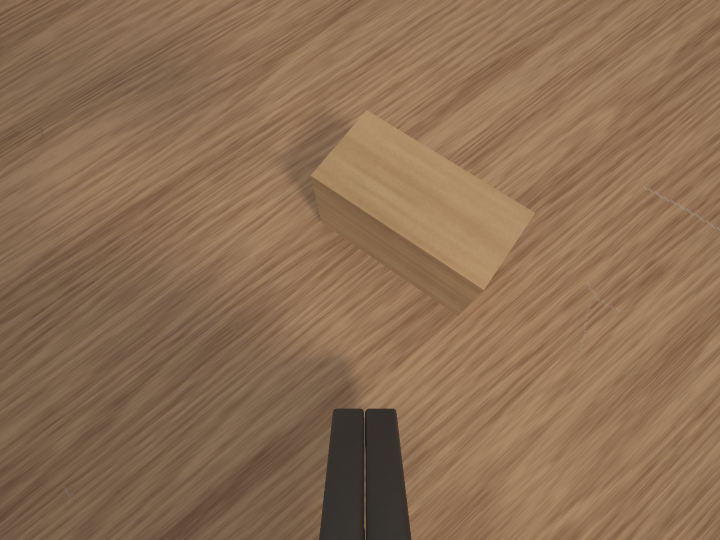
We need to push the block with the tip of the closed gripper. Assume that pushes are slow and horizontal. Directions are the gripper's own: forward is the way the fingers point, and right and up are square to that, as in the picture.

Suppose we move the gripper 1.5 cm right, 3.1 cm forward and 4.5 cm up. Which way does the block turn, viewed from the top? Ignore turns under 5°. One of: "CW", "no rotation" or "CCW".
CCW

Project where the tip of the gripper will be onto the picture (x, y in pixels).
[419, 233]
